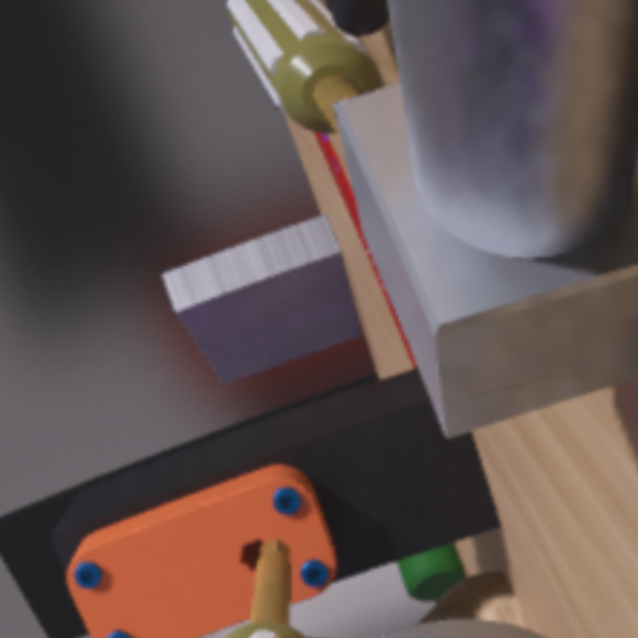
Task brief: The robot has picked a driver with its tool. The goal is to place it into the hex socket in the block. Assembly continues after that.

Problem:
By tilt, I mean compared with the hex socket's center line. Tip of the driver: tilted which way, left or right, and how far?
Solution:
2° to the right
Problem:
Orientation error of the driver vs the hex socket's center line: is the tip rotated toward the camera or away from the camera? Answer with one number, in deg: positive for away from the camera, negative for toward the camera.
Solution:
1
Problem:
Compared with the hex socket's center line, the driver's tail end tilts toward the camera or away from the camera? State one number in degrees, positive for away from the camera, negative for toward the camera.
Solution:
-1
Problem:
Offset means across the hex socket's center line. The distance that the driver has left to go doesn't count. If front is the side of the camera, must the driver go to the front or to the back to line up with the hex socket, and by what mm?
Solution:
To the back, 5.5 mm.
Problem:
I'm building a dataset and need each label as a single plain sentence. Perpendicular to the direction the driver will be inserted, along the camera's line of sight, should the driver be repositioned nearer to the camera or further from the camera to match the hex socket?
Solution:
It should be repositioned further from the camera.
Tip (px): (275, 553)
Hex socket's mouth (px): (257, 556)
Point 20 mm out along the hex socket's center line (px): (256, 584)
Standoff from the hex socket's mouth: 17.0 mm
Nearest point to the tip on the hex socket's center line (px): (257, 580)
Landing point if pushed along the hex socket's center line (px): (274, 531)
